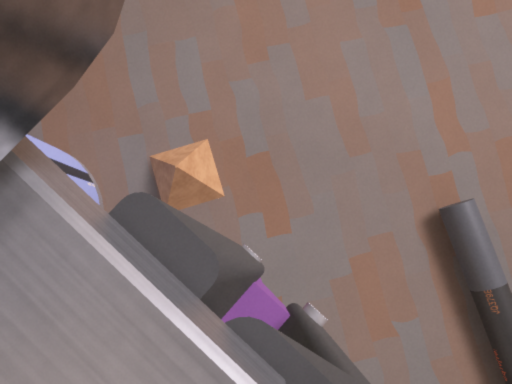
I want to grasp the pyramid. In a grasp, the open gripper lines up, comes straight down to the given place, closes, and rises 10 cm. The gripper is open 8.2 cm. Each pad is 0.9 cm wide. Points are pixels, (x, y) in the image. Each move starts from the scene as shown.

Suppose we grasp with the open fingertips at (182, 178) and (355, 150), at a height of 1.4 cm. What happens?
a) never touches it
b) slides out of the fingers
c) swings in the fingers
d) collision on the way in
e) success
d

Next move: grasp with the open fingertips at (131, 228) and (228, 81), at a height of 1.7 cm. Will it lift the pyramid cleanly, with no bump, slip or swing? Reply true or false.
false
